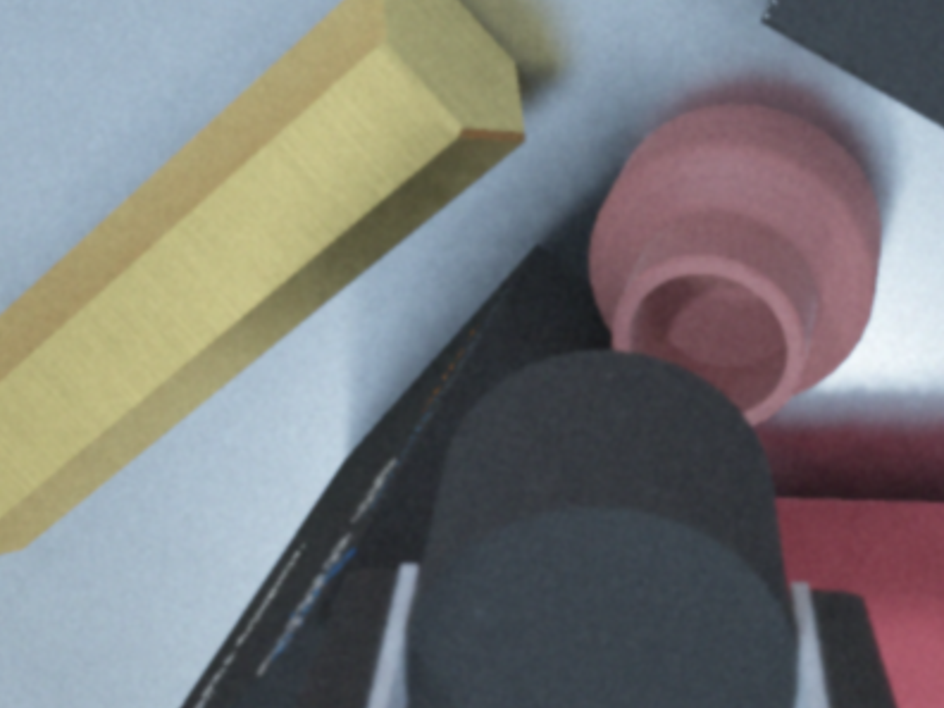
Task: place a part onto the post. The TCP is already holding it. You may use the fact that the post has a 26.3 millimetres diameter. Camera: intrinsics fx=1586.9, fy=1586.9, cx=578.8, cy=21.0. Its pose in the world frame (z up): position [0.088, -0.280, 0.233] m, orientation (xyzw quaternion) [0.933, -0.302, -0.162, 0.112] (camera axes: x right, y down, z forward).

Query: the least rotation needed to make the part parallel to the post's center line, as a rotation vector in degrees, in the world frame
[-6, -10, 0]

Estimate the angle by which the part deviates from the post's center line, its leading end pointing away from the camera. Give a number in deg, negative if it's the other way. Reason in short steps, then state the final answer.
Leading end at (606, 497)
20 mm back along its center line: (602, 629)
If it were straight, that would be at (556, 631)
The difference has a component of 15.7 px closer to the camera
At about 9.2 px/mm, that's 15.7 / 9.2 = 1.7 mm
Its back end leans asin(1.7 / 20) = 5° that way, so its leading end points farther from the camera
Final answer: 5

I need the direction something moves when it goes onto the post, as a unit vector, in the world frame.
[0.00, 0.00, -1.00]

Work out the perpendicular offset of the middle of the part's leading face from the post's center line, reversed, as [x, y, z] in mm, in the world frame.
[-8.1, -12.3, 0.0]

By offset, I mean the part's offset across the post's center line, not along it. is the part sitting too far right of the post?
no

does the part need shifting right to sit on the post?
yes

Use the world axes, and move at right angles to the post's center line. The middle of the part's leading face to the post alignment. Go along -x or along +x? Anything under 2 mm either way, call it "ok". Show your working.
Move right ≈ 5.1 mm, along [0.59, -0.80, 0.00]
Move farther from the camera ≈ 13.8 mm, along [-0.80, -0.59, 0.00]
x: 5.1 × 0.59 + 13.8 × -0.8 = -8.0 mm
Final answer: -x

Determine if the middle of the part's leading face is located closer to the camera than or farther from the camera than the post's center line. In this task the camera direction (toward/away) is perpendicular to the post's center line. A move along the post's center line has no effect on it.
closer

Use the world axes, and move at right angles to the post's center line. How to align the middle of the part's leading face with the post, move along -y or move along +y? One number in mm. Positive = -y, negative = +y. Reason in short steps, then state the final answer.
Move right ≈ 5.1 mm, along [0.59, -0.80, 0.00]
Move farther from the camera ≈ 13.8 mm, along [-0.80, -0.59, 0.00]
y: 5.1 × -0.8 + 13.8 × -0.59 = -12.2 mm
Final answer: 12.2
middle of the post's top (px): (707, 346)
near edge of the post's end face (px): (735, 267)
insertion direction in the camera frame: [0.23, -0.31, 0.92]
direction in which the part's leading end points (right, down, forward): [0.04, -0.28, 0.96]
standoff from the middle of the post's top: 56.5 mm
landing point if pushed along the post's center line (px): (700, 246)
